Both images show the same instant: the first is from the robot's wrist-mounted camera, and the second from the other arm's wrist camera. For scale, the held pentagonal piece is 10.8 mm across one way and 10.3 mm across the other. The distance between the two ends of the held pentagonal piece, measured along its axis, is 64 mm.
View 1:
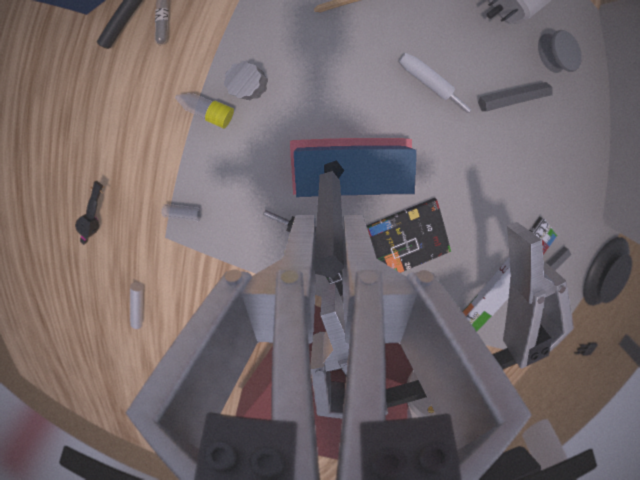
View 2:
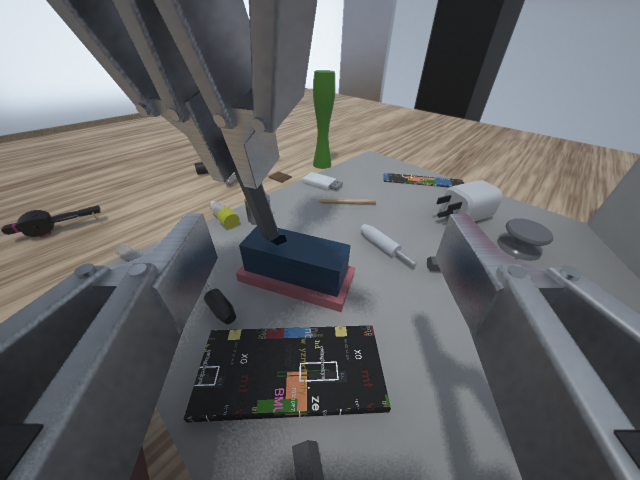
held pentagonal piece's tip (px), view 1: [328, 180]
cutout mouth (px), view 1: [333, 170]
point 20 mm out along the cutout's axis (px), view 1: [334, 178]
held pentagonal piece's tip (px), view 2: [271, 234]
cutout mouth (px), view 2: [278, 239]
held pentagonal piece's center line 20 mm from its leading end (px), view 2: [262, 212]
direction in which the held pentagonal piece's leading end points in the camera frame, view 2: [0.08, 0.61, 0.79]
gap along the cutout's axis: 6.6 mm
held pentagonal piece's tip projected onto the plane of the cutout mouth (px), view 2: [272, 242]
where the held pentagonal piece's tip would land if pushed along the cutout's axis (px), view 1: [328, 178]

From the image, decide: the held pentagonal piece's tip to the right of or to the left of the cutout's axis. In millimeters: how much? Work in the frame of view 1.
left, 2.5 mm

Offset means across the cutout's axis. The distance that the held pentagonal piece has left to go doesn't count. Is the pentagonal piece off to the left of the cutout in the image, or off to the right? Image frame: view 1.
It's off to the left.

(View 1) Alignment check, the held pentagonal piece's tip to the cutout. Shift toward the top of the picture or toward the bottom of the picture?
up

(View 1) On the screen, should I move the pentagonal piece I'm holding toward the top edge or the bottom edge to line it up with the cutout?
top

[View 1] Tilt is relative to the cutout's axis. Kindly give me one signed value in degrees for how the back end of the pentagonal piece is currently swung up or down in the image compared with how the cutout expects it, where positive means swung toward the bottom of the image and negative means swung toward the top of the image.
+15°

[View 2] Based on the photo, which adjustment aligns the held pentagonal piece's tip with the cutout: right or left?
right
